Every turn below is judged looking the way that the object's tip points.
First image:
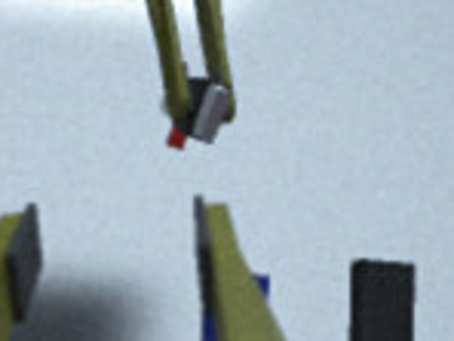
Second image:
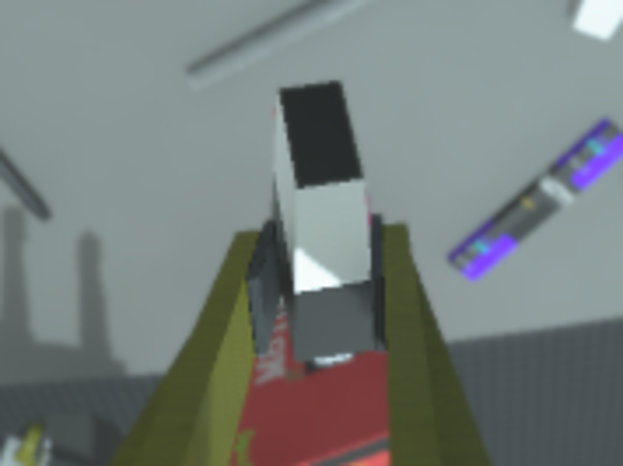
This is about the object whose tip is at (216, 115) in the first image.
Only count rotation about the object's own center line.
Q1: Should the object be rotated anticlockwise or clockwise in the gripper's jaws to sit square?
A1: clockwise
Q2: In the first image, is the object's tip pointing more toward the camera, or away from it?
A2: toward
